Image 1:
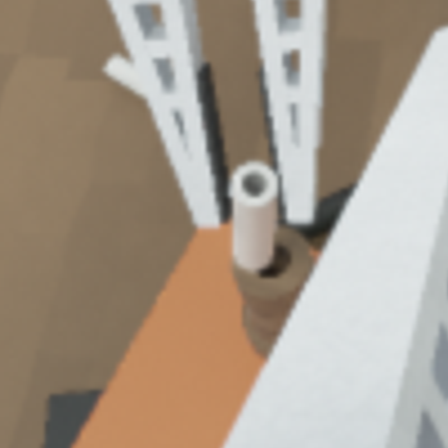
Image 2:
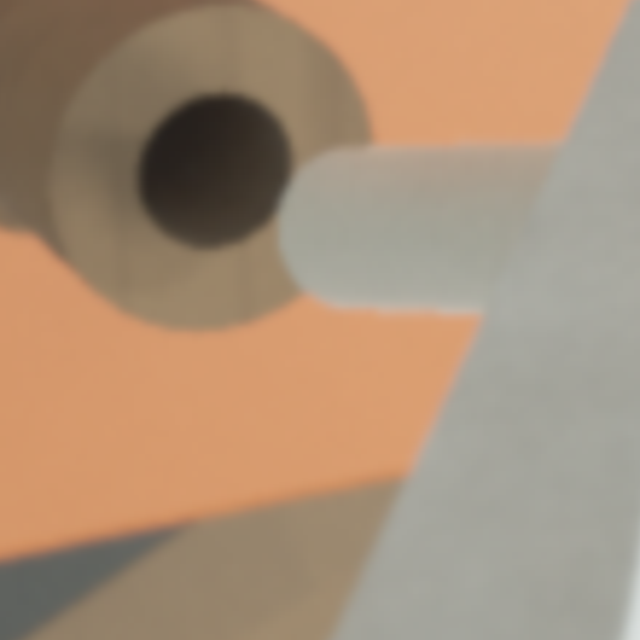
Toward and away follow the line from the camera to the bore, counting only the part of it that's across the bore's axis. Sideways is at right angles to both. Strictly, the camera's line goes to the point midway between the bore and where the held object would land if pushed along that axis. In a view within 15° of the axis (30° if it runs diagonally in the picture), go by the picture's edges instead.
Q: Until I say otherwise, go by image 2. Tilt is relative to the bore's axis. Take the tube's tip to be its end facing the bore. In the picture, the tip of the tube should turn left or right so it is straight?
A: right
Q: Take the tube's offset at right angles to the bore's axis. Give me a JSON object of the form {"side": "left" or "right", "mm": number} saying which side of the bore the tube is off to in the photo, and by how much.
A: {"side": "right", "mm": 3.3}
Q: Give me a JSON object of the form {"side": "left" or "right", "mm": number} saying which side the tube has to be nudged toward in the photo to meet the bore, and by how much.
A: {"side": "left", "mm": 3.3}
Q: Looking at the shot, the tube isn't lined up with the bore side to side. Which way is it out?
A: Right
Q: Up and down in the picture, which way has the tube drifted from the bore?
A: Down
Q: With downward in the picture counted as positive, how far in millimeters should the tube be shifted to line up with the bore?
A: -0.7 mm
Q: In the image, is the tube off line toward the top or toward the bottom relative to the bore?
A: Toward the bottom
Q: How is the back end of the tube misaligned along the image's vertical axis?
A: Tilted up
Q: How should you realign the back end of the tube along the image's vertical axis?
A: Tilt it down
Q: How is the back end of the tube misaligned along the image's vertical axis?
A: Tilted up
